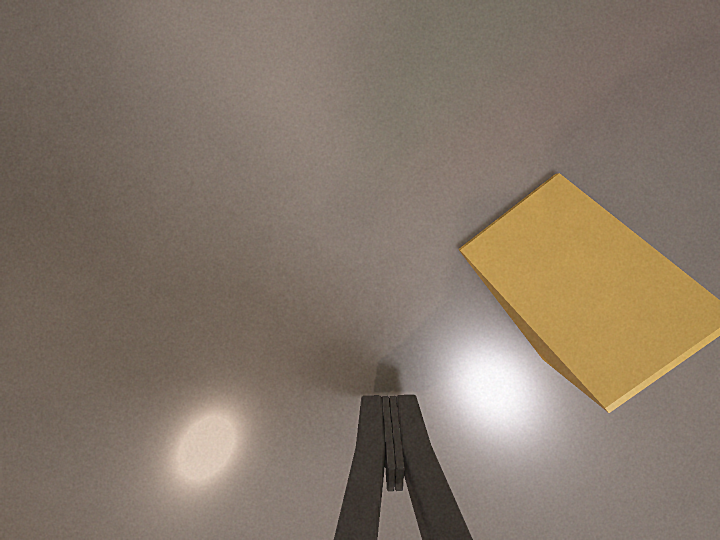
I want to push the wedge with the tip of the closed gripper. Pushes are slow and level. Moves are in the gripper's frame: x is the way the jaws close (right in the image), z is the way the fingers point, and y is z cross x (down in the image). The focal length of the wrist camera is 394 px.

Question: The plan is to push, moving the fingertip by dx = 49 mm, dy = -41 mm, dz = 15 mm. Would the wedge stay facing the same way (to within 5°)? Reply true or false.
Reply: false

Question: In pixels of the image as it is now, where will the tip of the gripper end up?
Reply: (527, 286)
